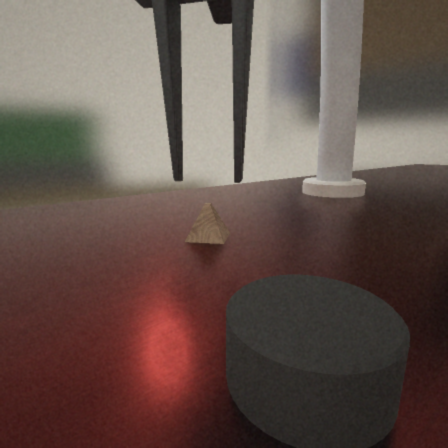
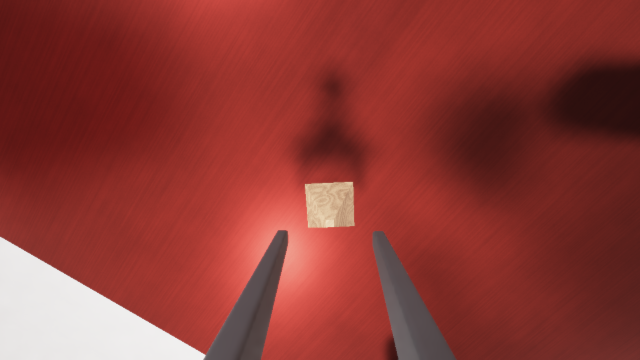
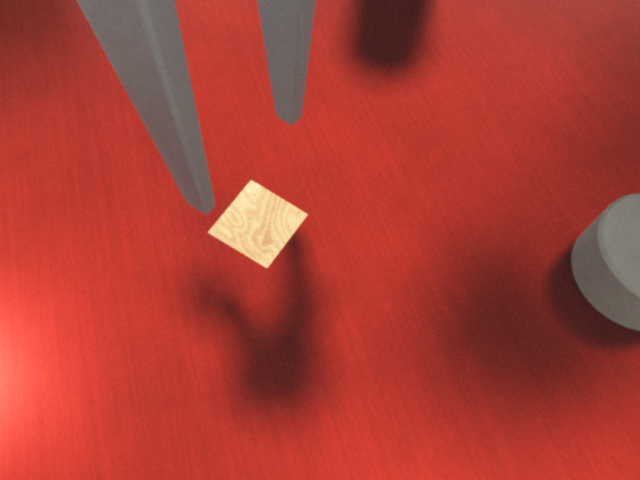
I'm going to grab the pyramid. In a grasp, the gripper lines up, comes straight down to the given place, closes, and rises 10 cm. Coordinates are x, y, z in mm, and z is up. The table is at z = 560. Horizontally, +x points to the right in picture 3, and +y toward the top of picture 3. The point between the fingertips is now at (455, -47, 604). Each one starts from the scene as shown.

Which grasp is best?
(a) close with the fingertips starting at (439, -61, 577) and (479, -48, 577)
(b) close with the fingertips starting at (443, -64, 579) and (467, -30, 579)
(b)
